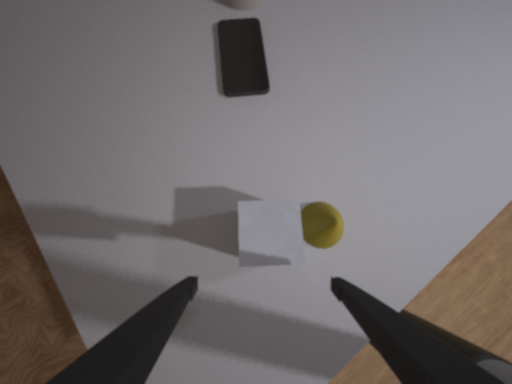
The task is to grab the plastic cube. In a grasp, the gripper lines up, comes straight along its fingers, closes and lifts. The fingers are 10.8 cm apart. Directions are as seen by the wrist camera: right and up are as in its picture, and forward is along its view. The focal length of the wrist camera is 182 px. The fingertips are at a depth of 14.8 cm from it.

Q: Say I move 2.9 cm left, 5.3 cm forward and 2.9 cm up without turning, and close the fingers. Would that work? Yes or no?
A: No

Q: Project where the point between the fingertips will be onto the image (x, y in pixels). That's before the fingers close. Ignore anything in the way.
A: (236, 232)

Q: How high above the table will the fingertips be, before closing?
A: 4.2 cm

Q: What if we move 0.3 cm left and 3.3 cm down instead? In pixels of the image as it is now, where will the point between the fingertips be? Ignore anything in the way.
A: (261, 323)

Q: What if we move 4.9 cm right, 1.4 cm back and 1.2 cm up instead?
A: (331, 276)
